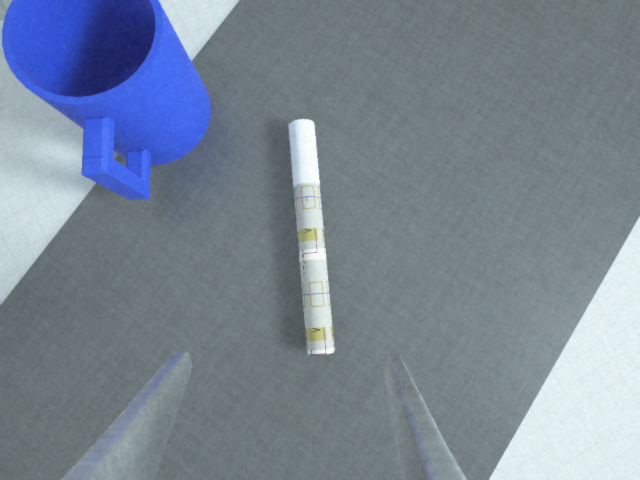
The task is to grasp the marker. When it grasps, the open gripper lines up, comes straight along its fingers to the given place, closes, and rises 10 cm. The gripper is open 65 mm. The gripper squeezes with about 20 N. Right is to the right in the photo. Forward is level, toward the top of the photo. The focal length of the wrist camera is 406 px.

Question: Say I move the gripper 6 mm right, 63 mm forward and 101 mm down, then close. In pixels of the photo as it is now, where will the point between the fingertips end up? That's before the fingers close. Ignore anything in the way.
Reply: (311, 230)

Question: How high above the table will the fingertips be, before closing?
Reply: 9 mm

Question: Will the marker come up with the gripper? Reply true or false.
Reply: true
